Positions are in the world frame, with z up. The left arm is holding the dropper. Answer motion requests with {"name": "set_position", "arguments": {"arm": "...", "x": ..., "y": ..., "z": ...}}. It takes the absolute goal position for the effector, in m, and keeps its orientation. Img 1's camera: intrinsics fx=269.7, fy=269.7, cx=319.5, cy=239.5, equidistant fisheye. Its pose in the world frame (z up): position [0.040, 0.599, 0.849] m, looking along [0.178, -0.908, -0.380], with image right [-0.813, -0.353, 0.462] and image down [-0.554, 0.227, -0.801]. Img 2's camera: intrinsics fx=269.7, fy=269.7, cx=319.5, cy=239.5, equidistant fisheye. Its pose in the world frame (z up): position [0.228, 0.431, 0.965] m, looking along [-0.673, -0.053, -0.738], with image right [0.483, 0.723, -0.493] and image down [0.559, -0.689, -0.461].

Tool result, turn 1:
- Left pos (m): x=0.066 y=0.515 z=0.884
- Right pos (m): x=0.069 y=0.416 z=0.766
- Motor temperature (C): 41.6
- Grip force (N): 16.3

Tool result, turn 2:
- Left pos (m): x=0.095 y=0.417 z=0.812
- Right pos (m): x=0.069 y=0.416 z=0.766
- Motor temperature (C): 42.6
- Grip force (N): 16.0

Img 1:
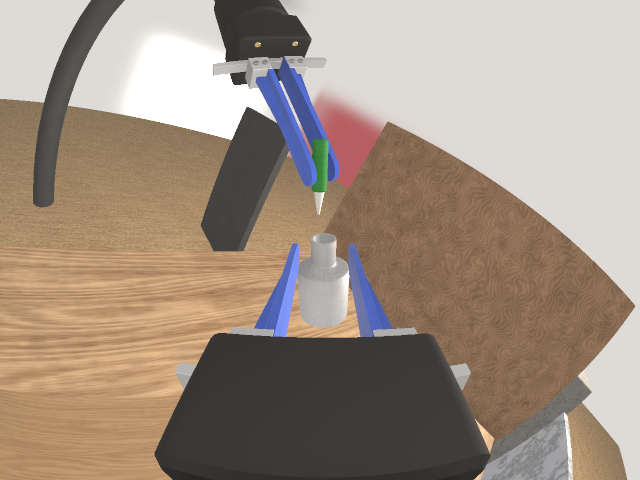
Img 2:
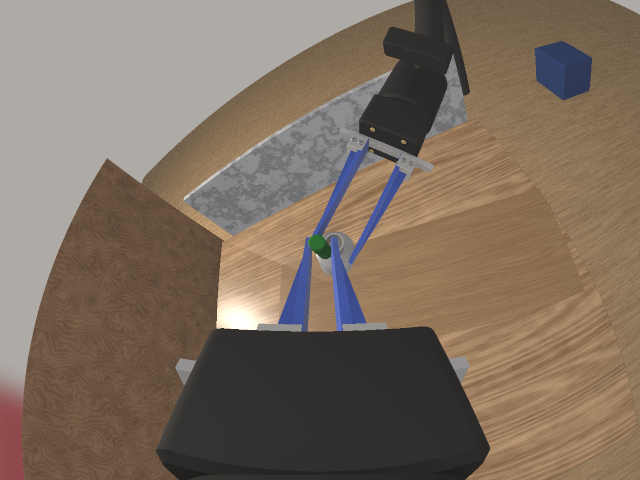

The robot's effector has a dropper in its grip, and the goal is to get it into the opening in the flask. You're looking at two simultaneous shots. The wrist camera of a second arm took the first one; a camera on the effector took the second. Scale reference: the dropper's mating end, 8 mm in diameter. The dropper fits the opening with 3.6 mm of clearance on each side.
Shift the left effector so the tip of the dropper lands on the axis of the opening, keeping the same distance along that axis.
{"name": "set_position", "arguments": {"arm": "left", "x": 0.086, "y": 0.430, "z": 0.814}}

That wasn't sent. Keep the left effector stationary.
{"name": "set_position", "arguments": {"arm": "left", "x": 0.095, "y": 0.417, "z": 0.812}}
